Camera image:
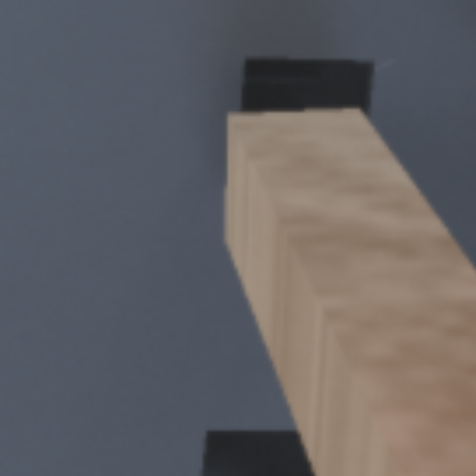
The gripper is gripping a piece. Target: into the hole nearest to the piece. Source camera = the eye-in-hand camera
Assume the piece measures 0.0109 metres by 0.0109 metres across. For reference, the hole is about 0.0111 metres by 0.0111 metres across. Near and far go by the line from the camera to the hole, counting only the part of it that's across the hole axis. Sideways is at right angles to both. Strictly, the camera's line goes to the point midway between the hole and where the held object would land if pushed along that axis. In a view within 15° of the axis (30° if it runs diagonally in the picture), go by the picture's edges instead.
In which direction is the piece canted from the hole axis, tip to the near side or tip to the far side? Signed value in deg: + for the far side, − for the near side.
3.1

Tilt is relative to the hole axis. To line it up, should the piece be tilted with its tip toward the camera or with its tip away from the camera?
Tilt it 3.1° with its tip toward the camera.

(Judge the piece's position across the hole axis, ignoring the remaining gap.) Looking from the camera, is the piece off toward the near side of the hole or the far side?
Far side

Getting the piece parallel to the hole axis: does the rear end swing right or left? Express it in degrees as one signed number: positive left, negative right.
5.0

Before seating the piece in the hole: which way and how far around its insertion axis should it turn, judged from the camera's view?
clockwise 2.7°

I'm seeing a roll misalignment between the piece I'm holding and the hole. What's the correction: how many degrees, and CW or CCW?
2.7° CW

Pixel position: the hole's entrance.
(304, 120)

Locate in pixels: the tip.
(291, 173)

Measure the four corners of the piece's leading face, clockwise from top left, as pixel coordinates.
(227, 113), (358, 107), (352, 231), (224, 238)

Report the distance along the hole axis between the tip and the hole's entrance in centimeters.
0.54 cm

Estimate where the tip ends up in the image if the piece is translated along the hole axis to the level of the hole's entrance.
(283, 146)

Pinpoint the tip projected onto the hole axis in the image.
(313, 146)

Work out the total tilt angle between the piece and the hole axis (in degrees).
5.9°

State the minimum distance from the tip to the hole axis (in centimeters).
0.29 cm
